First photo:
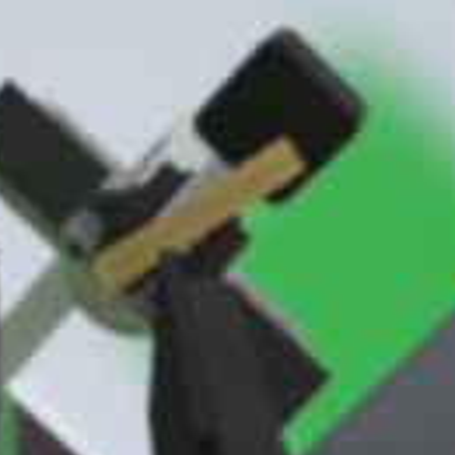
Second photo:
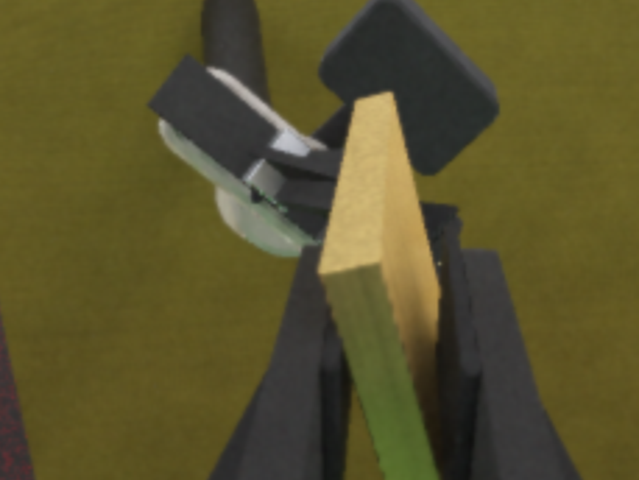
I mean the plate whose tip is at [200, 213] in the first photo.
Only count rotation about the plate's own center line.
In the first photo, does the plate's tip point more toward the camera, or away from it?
Toward

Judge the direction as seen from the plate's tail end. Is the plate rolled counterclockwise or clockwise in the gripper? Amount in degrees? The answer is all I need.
Counterclockwise, 15 degrees
